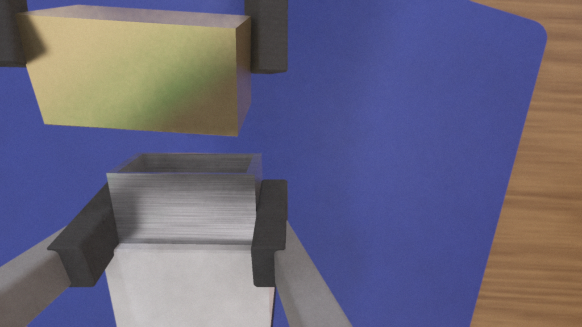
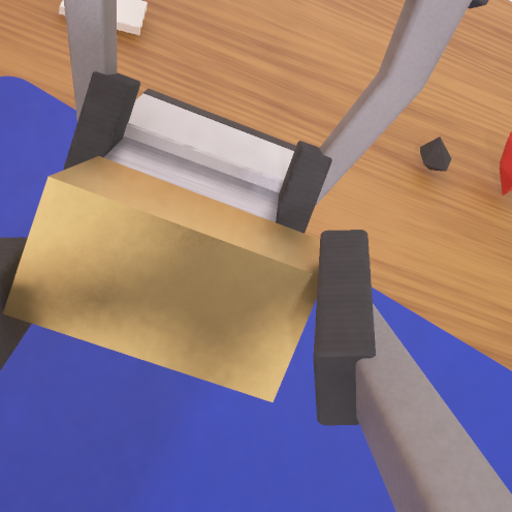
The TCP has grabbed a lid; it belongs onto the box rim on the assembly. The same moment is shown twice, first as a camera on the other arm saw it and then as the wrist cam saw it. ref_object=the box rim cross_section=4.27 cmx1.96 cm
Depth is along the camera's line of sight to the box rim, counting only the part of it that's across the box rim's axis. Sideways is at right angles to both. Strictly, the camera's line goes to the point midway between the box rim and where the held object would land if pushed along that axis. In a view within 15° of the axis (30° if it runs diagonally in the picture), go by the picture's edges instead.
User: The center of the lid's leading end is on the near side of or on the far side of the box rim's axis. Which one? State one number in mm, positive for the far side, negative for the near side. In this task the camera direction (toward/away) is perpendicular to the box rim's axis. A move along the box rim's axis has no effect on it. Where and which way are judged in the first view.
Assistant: -3.2
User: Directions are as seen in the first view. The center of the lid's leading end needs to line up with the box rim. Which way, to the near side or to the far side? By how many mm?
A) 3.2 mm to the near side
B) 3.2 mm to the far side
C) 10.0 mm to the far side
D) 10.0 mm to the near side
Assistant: B
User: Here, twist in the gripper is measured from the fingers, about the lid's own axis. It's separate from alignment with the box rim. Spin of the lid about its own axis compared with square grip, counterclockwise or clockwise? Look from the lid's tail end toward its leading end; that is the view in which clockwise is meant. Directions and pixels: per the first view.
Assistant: clockwise
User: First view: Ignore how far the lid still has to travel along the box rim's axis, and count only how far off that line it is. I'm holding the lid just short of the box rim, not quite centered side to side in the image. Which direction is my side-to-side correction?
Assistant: Rightward.
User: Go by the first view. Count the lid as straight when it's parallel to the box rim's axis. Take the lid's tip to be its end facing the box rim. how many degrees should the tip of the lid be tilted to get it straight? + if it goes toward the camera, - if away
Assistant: +10°
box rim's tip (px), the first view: [190, 162]
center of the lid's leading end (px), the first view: [160, 113]
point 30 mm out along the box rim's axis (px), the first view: [180, 63]
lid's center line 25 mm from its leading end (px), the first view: [147, 18]
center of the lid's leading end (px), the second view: [192, 253]
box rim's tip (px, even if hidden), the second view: [175, 233]
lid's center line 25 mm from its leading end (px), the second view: [167, 294]
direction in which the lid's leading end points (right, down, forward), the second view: [-0.09, -0.20, 0.98]
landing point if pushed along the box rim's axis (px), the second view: [205, 221]
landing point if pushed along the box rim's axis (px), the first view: [167, 168]
